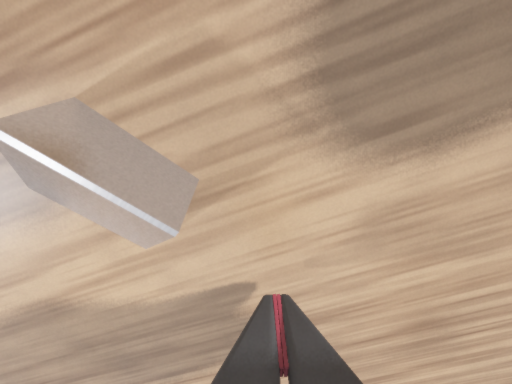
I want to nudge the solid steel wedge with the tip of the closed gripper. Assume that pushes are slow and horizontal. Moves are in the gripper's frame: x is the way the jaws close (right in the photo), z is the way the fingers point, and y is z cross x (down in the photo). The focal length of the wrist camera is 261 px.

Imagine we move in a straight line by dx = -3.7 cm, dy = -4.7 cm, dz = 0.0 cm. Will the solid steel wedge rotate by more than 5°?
Yes

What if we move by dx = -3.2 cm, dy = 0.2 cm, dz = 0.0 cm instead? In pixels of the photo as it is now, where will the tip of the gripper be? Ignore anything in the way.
[197, 301]
